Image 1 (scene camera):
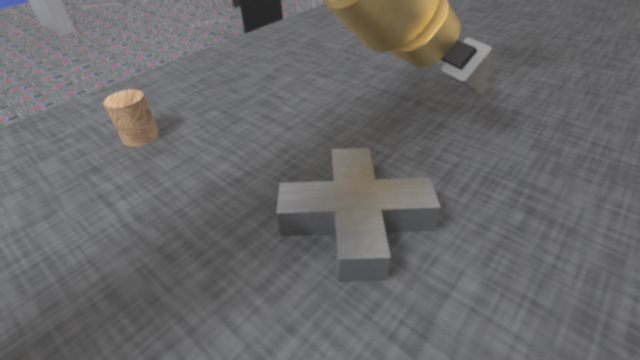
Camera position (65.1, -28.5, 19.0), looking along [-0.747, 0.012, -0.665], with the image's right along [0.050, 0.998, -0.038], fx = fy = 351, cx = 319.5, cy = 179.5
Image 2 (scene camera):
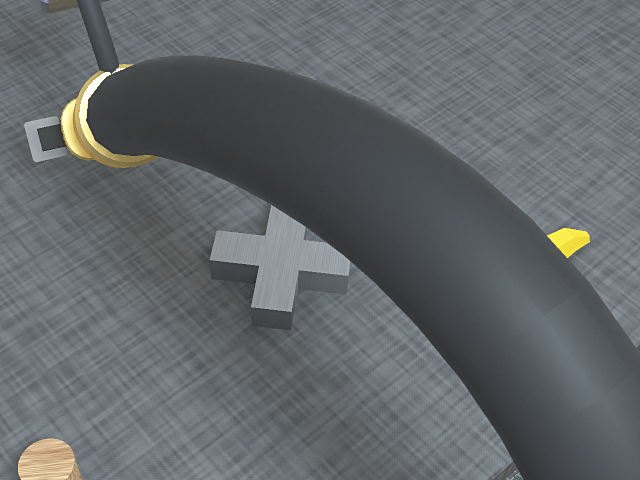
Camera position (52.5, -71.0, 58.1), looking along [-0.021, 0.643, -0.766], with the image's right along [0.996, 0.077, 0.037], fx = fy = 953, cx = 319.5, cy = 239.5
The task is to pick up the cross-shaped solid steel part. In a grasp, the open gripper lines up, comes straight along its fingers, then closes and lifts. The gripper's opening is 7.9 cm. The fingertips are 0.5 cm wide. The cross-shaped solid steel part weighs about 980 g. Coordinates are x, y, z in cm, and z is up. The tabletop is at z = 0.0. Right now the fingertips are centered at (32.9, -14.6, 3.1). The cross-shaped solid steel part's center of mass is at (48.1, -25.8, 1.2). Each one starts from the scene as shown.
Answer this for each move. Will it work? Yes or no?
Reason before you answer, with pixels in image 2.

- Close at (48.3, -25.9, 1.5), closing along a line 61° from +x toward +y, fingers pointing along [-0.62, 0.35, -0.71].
Open fingertips: (252, 295) and (312, 229)
Their height above the table: 1.5 cm
Way in: a finger hits the cross-shaped solid steel part at (262, 297).
Answer: No

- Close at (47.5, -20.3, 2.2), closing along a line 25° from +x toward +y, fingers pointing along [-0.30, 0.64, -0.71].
Open fingertips: (232, 211) and (326, 188)
Their height above the table: 2.2 cm
Way in: clear.
The fingers overlap it by 0.5 cm from their tips.
They meet a corner or a slope.
That's too steep for friction to hold.
Answer: No
